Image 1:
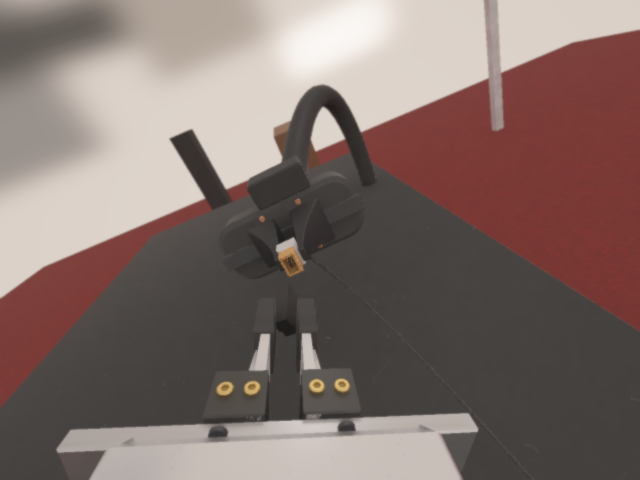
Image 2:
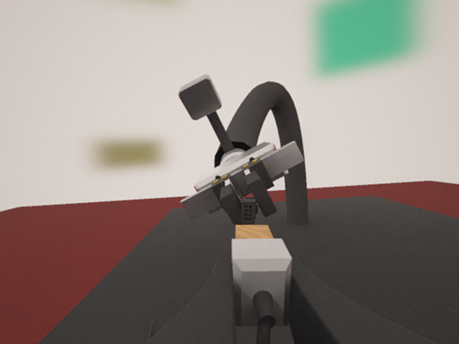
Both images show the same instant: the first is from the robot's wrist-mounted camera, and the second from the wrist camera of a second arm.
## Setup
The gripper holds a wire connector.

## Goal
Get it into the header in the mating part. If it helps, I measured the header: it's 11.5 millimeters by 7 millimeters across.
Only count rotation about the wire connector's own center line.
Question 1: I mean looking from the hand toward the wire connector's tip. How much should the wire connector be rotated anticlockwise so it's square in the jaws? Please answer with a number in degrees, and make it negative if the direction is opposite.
-30

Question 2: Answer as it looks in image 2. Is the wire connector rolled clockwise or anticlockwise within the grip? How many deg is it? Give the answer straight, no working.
30 degrees clockwise

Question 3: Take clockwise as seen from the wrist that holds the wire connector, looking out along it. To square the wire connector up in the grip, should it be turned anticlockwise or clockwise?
clockwise

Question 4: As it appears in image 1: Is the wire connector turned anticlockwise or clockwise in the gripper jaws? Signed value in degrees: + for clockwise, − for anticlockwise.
-30

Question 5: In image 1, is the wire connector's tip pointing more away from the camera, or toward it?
away
